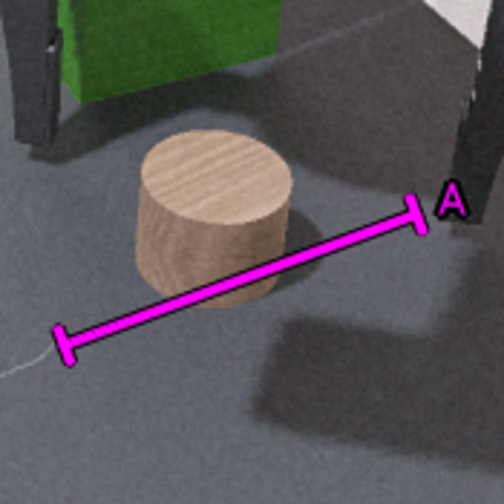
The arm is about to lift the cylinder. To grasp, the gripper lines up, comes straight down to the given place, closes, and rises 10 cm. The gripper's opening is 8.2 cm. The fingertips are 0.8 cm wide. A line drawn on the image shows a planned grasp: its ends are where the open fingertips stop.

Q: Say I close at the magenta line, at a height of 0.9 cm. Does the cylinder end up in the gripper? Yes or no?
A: No
